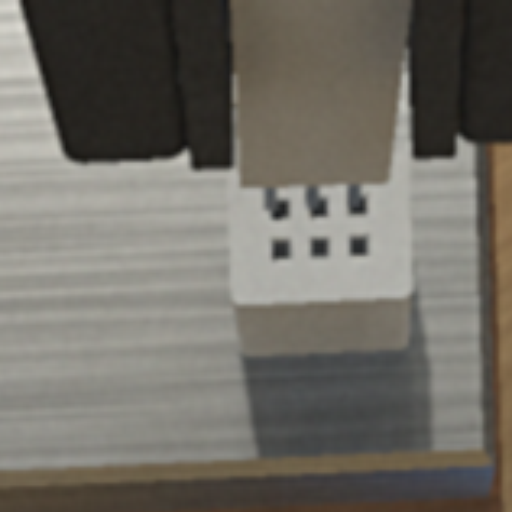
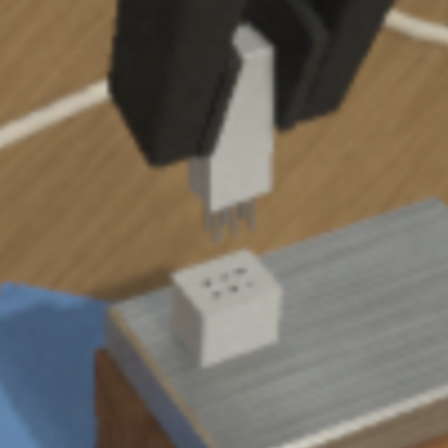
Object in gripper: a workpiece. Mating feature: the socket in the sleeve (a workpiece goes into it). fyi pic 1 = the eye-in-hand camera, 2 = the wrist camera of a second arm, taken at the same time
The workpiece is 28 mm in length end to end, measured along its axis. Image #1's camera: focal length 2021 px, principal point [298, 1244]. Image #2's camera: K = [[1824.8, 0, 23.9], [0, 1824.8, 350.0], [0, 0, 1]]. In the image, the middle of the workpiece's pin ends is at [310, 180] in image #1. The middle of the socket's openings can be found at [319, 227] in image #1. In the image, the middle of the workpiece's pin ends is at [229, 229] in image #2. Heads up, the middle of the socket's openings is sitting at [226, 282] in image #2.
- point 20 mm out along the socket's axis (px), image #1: [313, 72]
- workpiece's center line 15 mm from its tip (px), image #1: [314, 61]
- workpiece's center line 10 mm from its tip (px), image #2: [229, 167]
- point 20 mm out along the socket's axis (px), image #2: [233, 162]
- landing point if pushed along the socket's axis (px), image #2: [226, 277]
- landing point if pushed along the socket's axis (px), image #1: [313, 239]

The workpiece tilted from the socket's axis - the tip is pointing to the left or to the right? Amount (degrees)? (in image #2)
2° right

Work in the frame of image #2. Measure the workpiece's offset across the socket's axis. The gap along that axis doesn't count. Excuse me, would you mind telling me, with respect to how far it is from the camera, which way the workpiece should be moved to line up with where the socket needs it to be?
Nearer the camera

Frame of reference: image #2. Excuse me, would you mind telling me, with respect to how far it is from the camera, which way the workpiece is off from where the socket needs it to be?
Too far from the camera

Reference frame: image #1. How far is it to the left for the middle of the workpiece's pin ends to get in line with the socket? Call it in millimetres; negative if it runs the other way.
-0.4
